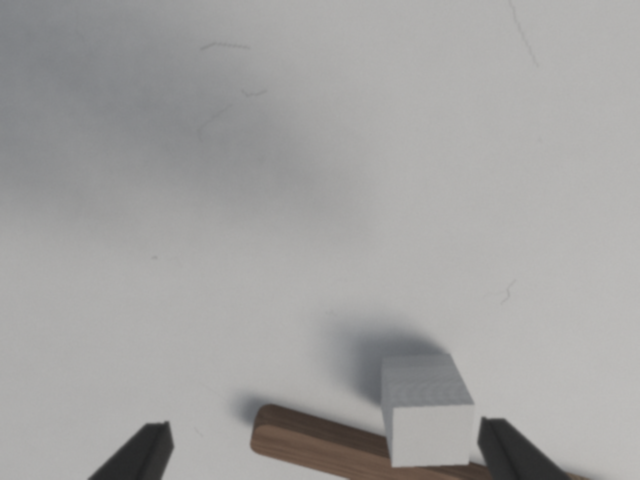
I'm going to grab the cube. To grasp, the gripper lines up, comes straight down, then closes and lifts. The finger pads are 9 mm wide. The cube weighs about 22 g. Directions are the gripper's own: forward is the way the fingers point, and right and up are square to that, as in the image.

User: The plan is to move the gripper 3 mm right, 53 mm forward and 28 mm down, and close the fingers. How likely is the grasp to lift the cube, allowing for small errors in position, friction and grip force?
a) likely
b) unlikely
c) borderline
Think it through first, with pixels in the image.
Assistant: Open fingertips: (236, 377) and (425, 374)
Their height above the table: 14 mm
Way in: a finger hits the cube at (435, 409).
Answer: b

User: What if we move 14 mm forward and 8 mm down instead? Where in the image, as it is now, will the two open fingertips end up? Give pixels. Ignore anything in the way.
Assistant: (194, 413) and (456, 409)
